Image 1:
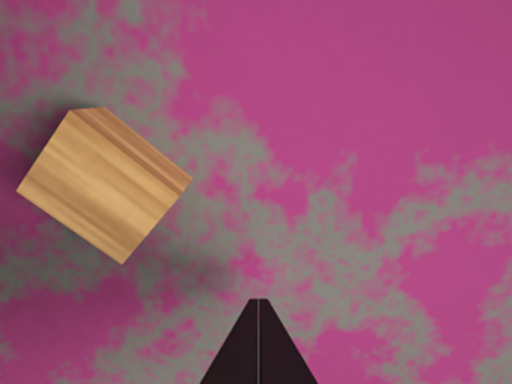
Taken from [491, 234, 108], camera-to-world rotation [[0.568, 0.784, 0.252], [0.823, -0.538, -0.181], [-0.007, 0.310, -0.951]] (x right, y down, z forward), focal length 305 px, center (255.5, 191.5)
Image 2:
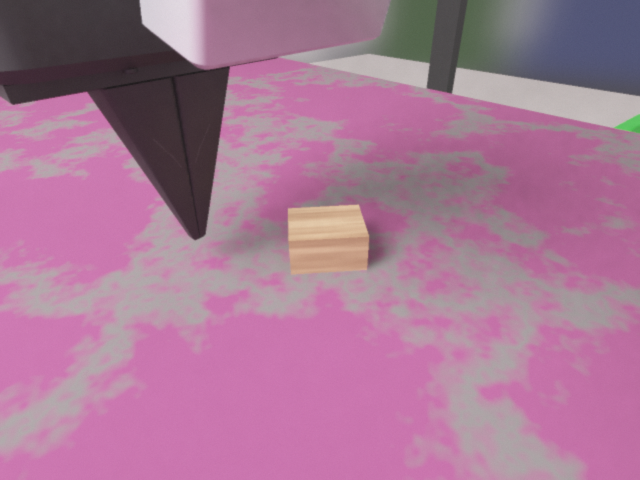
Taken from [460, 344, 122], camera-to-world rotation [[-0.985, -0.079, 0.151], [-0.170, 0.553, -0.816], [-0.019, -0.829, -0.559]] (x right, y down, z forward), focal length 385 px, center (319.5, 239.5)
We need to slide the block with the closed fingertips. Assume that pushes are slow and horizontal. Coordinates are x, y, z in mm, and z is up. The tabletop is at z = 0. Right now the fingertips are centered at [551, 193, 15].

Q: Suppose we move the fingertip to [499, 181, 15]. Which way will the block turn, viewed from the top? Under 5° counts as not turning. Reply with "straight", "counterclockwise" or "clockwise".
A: straight

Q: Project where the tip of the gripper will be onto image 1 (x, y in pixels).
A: [139, 211]

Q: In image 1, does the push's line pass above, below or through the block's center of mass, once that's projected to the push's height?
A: Through it

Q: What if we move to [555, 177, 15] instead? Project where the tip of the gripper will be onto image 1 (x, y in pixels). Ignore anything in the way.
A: [228, 331]
